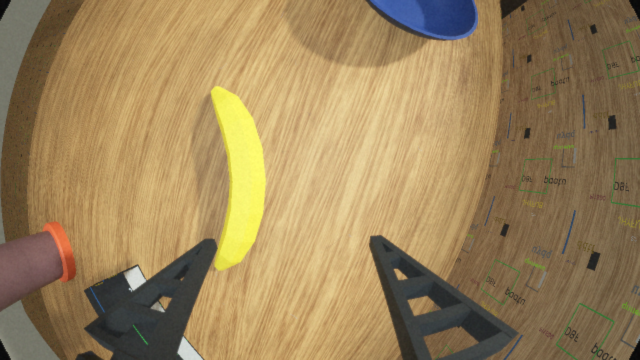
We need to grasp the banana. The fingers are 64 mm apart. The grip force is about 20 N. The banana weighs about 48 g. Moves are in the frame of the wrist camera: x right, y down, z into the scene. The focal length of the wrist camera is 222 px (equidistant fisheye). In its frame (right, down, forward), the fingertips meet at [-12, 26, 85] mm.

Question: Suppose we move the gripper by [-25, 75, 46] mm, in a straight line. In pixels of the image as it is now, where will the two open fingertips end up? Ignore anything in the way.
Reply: [226, 318] and [313, 322]

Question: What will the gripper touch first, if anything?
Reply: Nothing

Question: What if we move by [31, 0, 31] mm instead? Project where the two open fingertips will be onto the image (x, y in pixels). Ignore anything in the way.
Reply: [296, 230] and [410, 223]

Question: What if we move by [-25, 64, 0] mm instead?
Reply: [194, 345] and [310, 357]

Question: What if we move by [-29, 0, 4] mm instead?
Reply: [170, 235] and [299, 238]

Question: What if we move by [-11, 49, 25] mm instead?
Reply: [227, 307] and [335, 310]

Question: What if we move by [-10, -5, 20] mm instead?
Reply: [215, 222] and [341, 220]
